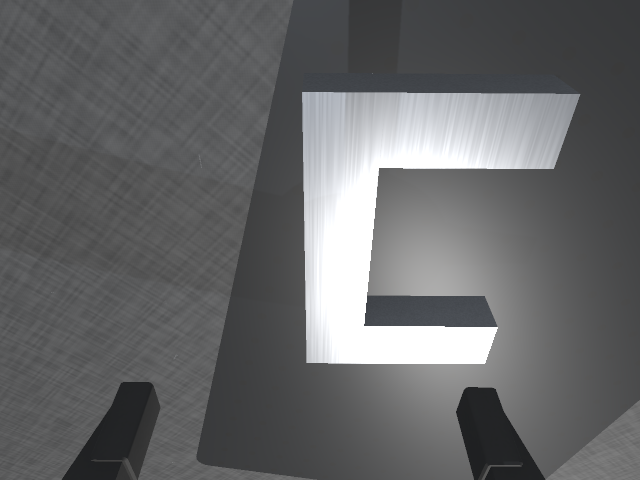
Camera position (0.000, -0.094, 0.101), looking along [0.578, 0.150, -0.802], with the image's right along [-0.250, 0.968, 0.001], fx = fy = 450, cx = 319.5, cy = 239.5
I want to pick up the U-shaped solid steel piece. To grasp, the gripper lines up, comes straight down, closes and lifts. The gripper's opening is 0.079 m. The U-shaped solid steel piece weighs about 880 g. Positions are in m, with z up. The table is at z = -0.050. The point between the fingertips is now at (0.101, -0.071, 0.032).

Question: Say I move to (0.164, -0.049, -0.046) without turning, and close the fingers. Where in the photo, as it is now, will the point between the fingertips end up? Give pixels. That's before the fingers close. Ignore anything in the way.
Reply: (326, 338)

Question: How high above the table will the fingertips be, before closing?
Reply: 0.004 m

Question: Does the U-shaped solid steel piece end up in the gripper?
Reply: No

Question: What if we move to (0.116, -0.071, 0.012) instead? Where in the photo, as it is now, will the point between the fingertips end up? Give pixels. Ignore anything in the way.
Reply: (299, 370)

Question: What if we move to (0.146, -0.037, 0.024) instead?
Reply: (375, 465)
